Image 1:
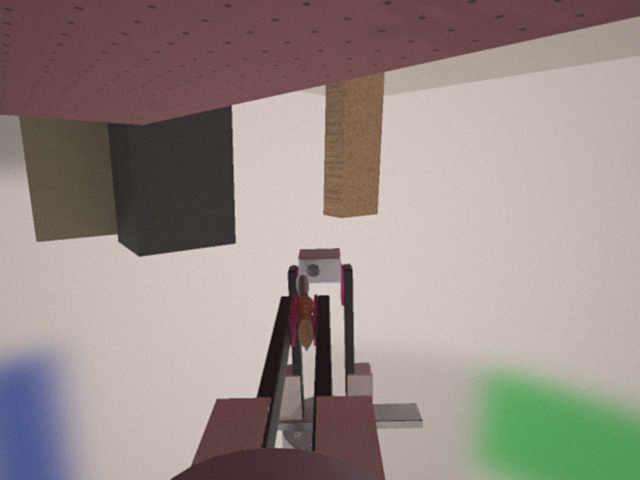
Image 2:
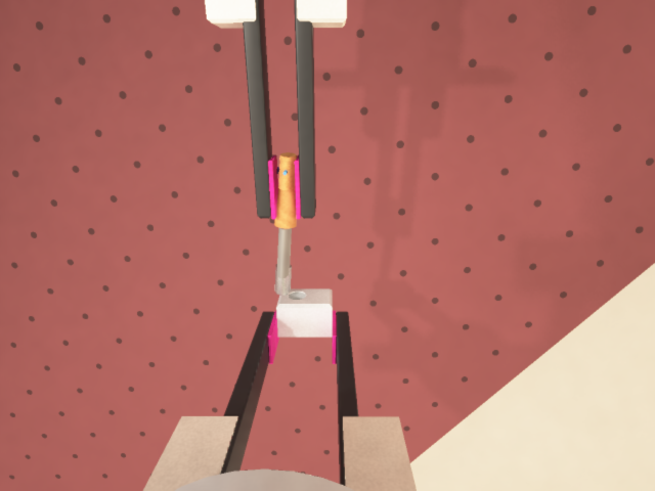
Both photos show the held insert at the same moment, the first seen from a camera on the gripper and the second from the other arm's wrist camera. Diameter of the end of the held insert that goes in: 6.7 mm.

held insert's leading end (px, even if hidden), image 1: (302, 279)
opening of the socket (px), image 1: (313, 270)
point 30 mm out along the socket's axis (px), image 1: (311, 292)
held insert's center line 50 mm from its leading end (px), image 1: (305, 323)
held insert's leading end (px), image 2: (282, 292)
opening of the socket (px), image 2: (297, 295)
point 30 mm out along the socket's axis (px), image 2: (295, 231)
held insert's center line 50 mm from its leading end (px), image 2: (287, 177)
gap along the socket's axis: 4 mm
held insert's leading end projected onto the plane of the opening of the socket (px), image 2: (282, 299)
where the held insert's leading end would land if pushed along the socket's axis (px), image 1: (302, 277)
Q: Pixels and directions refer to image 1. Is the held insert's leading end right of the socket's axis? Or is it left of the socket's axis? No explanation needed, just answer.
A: left
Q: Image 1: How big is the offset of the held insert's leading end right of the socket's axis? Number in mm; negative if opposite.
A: -5
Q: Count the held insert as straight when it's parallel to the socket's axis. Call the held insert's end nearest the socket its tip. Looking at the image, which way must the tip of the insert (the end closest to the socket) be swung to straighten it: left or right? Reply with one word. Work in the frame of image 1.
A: right
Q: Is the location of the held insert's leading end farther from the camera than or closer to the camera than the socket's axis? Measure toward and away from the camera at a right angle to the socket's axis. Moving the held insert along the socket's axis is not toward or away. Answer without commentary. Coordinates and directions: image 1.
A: farther
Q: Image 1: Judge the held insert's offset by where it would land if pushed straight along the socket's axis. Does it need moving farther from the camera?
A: No.
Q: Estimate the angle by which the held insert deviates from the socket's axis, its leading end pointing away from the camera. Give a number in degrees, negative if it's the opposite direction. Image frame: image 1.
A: 1
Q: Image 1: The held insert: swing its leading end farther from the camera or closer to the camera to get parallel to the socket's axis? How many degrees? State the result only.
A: closer, 1°
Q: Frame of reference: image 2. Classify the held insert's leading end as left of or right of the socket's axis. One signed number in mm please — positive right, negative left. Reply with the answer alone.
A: -6
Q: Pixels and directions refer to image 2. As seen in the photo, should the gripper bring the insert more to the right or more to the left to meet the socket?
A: It should bring it more to the right.
